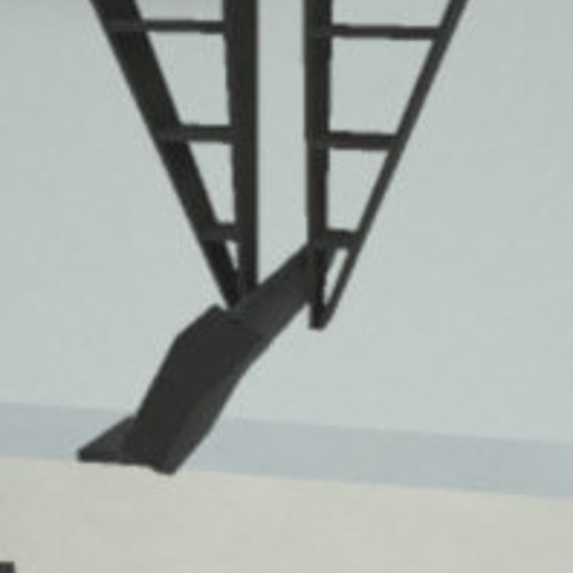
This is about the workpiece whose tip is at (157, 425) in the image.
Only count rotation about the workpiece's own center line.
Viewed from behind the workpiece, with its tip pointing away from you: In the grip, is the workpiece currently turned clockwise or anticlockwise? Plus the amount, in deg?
30° anticlockwise
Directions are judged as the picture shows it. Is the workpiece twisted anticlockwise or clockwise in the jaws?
clockwise
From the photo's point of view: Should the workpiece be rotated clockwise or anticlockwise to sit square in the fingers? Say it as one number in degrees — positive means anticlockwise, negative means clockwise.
30
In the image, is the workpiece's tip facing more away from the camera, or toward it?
toward
